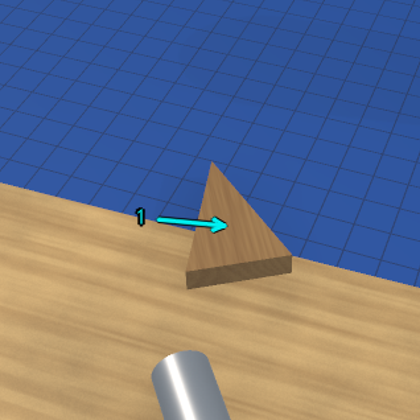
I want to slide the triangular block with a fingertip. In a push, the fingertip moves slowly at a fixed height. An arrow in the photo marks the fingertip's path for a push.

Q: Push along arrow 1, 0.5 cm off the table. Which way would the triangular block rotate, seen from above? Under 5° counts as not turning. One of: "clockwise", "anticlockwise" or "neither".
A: clockwise
